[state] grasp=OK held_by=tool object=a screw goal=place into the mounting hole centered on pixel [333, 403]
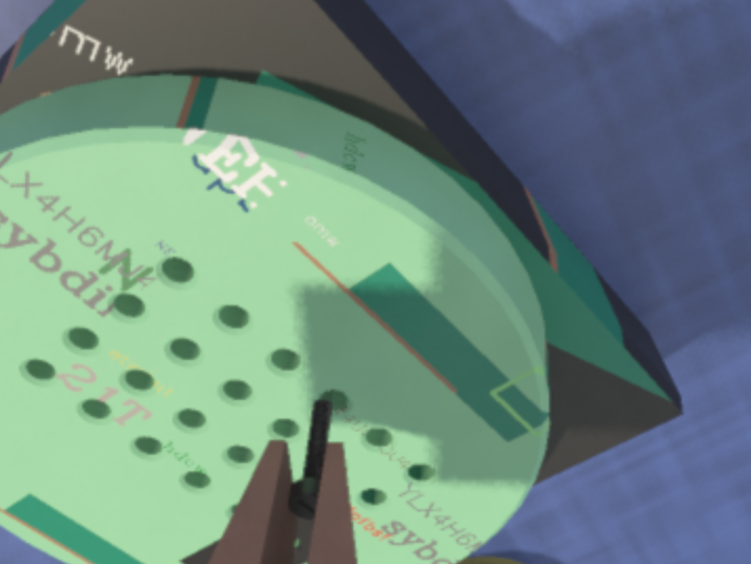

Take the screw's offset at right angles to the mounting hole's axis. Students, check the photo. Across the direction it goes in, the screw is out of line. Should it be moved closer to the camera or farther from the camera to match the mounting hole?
Farther
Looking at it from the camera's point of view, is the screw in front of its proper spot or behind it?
front
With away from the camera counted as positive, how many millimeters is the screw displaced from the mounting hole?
-5.4 mm
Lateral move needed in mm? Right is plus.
1.5 mm
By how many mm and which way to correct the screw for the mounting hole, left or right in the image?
1.5 mm right
